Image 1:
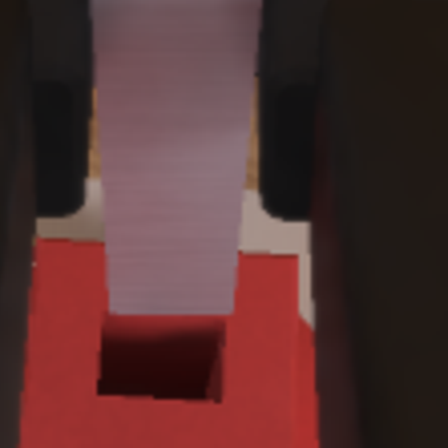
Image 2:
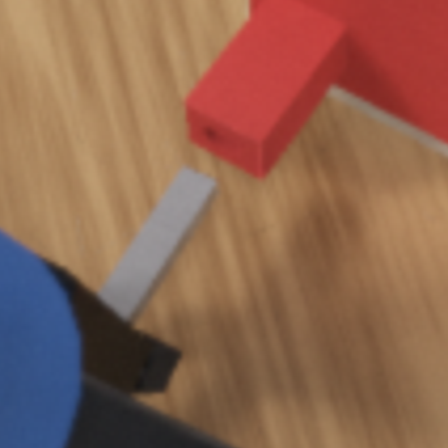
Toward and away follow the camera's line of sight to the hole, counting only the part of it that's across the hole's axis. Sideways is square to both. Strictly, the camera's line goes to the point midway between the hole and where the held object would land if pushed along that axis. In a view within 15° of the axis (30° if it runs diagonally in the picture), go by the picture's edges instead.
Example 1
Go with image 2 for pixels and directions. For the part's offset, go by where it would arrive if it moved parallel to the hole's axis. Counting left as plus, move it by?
0.9 mm

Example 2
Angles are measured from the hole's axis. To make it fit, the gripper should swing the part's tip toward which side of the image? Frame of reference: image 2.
Right

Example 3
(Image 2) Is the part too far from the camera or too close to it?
Too far from the camera, by 2.4 mm.

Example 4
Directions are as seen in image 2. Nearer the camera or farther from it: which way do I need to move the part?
Nearer the camera.
